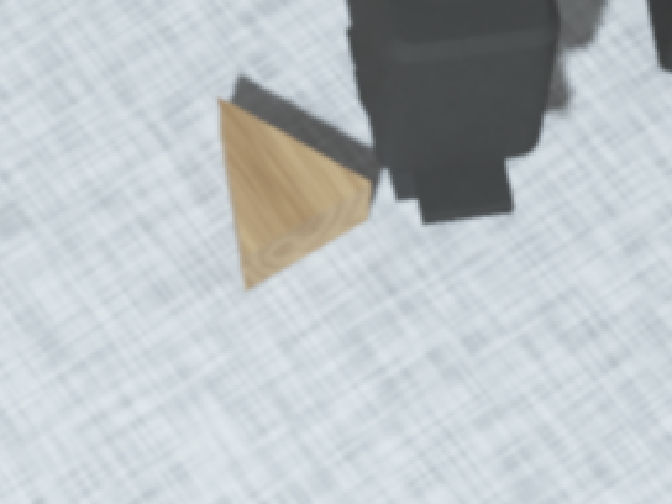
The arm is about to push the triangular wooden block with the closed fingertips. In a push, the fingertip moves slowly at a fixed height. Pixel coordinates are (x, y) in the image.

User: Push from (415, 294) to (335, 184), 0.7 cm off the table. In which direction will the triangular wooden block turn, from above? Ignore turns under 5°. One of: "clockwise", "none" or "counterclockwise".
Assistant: counterclockwise
